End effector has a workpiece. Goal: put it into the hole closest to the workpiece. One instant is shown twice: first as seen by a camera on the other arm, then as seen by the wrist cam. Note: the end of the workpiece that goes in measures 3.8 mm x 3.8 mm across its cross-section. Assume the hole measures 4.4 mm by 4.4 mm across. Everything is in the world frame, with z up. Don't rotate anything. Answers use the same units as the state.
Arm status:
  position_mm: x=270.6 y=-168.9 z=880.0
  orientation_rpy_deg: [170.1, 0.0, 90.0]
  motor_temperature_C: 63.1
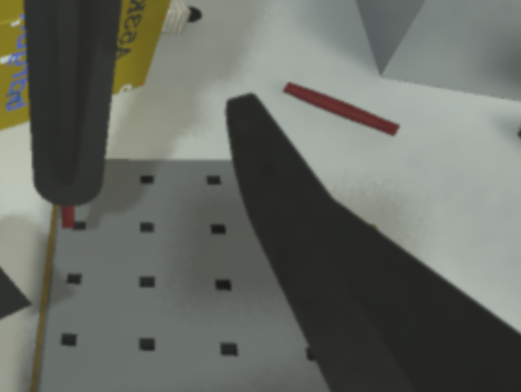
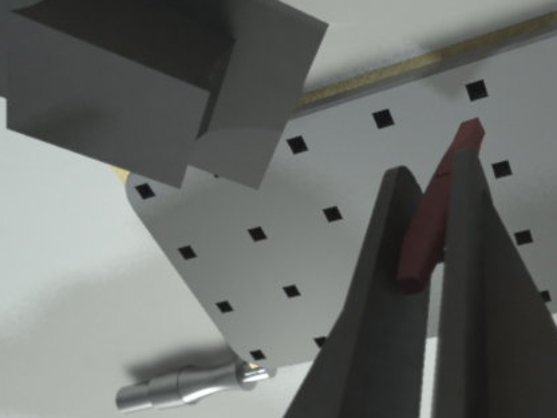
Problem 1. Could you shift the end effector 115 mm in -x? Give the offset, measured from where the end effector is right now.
x=-115.0 y=0.0 z=0.0
